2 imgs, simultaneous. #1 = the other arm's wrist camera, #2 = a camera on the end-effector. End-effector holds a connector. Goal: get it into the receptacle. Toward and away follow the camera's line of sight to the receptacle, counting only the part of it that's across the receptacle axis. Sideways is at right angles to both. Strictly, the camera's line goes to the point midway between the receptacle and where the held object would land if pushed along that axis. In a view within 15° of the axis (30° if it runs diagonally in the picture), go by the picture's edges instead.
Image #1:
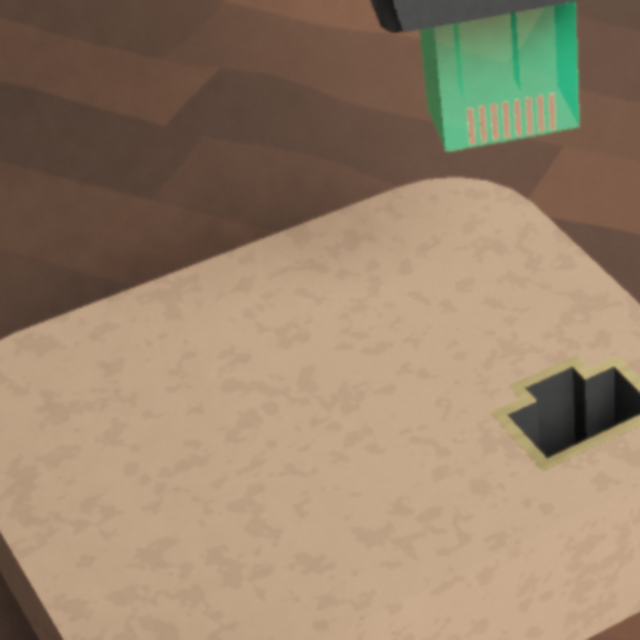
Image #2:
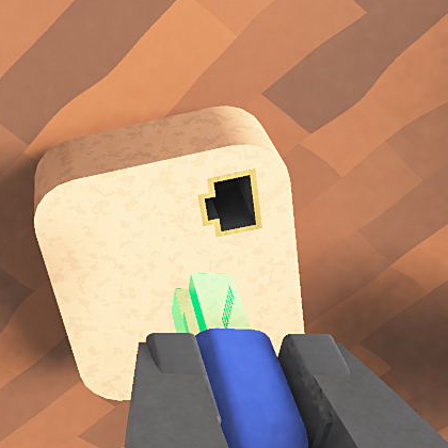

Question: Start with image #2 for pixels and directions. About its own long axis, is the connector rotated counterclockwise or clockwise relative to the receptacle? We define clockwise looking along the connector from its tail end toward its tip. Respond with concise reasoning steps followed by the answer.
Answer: Across its tip, its midline runs from (179, 298) to (231, 300)
Matched to the receptacle, that would run from (179, 304) to (231, 294)
So it's rolled about 16° clockwise
Final answer: clockwise
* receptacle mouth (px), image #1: (581, 411)
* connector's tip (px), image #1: (502, 120)
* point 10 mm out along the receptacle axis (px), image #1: (579, 329)
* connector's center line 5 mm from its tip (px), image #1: (499, 69)
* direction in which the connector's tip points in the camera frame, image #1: [-0.01, 0.69, 0.72]
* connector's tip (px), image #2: (205, 299)
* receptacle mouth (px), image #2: (235, 203)
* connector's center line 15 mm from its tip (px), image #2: (224, 364)
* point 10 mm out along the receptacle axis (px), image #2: (247, 232)
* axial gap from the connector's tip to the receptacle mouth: 25.8 mm
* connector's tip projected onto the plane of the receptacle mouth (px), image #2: (180, 215)
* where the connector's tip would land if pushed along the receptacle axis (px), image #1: (517, 347)
